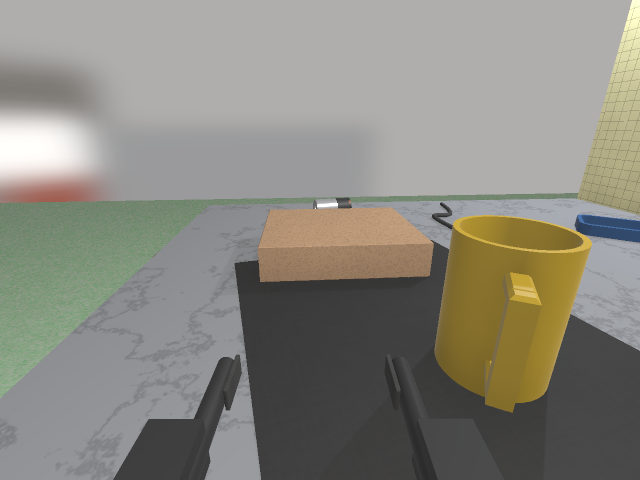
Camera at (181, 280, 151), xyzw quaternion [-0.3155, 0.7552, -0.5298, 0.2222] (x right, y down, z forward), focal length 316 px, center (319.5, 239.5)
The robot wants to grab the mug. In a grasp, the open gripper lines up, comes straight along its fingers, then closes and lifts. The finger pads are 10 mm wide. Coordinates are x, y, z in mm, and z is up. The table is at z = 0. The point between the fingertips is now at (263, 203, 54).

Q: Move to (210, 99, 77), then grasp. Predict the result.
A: It's held firmly, and lifts cleanly.
